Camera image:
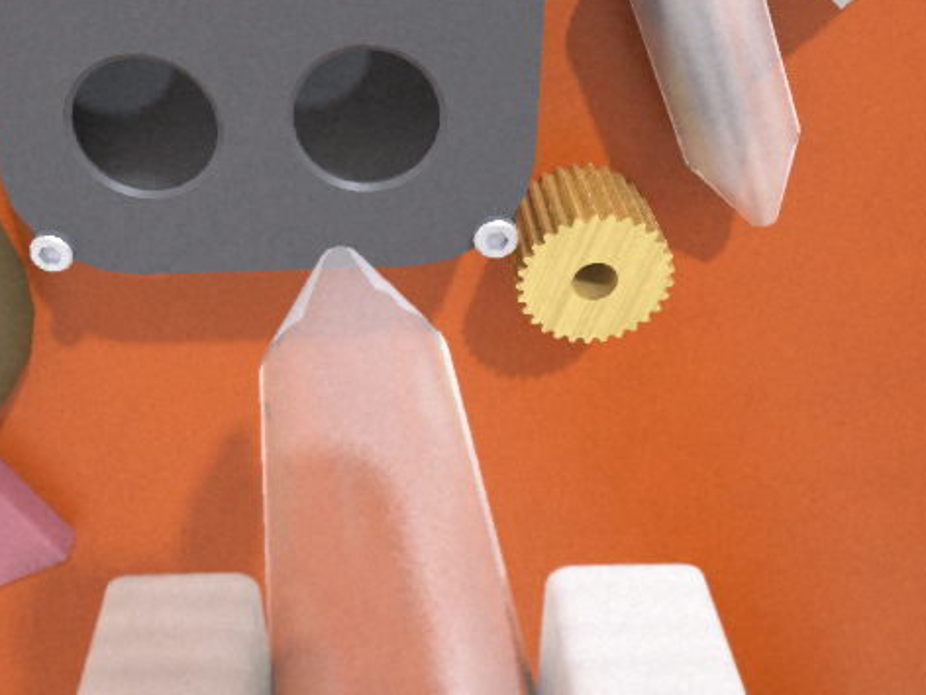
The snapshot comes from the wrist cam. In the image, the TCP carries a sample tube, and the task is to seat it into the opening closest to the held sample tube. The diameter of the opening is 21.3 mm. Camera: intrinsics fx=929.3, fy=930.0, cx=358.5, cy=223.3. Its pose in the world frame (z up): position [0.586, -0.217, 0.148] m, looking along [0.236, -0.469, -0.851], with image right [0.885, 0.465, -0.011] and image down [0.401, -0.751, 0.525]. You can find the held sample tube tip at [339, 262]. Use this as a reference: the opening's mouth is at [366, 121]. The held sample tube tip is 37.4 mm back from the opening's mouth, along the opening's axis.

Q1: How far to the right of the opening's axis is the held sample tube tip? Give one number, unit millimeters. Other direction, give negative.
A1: -2.7

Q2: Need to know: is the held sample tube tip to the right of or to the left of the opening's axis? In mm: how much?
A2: Left, 2.7 mm

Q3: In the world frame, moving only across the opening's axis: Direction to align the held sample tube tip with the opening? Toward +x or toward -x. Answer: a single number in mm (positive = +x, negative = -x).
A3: 2.8

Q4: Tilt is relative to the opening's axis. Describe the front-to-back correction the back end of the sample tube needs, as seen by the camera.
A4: Leaning toward the camera

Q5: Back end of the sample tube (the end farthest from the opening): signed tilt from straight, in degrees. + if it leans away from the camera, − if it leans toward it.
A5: 6.0°

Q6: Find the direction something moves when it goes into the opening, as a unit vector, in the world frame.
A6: [0.00, 0.00, -1.00]

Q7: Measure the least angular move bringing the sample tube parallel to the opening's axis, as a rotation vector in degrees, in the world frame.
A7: [-2, -9, 0]

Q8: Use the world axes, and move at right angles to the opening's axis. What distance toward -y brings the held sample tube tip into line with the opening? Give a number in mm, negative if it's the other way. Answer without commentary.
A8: -0.6

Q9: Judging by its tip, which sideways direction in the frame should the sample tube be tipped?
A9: Right

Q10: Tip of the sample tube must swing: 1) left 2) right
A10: 2

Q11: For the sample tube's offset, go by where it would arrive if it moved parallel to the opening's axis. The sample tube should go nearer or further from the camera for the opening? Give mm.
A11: Further, 0.7 mm.

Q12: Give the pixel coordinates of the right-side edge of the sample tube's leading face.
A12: [360, 261]

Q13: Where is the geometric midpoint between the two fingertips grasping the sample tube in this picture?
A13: [405, 684]

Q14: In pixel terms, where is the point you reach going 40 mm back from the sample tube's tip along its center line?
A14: [388, 604]

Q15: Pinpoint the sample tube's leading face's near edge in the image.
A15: [340, 246]

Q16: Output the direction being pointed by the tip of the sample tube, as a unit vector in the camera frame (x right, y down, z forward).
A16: [-0.11, -0.61, 0.78]

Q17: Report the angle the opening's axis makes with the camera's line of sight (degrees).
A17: 25.4 degrees

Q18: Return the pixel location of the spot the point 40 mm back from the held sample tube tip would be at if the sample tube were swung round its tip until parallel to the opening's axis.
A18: [324, 572]

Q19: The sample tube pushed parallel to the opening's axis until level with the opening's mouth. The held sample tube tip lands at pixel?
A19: [347, 116]

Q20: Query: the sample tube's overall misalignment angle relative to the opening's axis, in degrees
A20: 9.2 degrees
